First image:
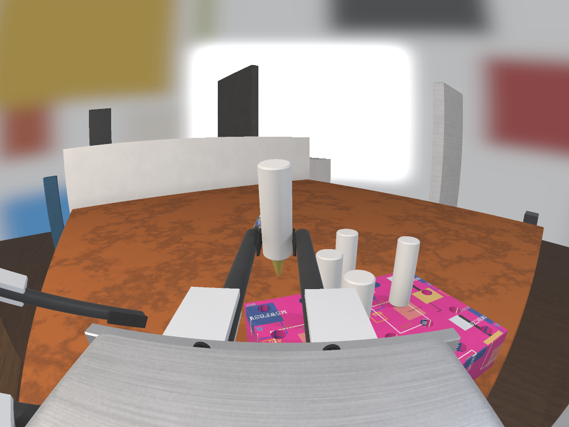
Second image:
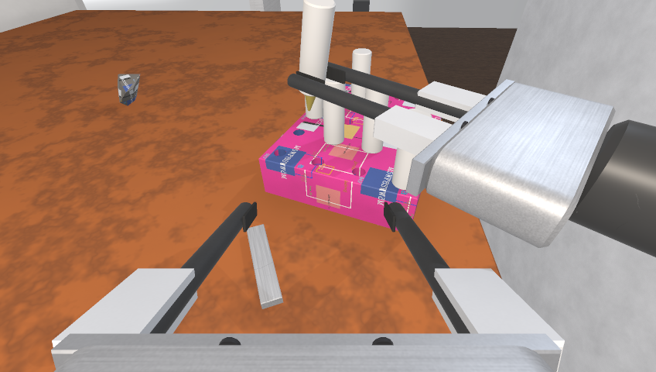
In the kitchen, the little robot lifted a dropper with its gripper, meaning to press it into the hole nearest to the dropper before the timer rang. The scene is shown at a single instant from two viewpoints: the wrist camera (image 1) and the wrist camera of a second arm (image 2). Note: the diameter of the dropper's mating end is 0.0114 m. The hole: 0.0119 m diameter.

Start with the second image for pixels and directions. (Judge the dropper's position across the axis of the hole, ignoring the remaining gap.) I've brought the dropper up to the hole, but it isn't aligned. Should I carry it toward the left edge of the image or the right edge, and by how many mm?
The right edge, 5.2 mm
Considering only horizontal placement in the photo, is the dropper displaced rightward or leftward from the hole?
It's displaced leftward.
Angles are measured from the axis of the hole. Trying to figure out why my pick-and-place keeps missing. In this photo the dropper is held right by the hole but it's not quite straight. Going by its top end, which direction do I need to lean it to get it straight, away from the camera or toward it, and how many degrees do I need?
Away from the camera, 10°
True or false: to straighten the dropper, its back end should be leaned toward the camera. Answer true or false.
false
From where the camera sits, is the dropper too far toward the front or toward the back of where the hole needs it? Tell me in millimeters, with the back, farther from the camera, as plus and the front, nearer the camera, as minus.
+6.0 mm
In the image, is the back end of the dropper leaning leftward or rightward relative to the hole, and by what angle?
Rightward, 8°
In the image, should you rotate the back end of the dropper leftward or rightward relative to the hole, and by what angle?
Leftward, 8°
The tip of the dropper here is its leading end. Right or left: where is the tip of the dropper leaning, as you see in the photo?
left
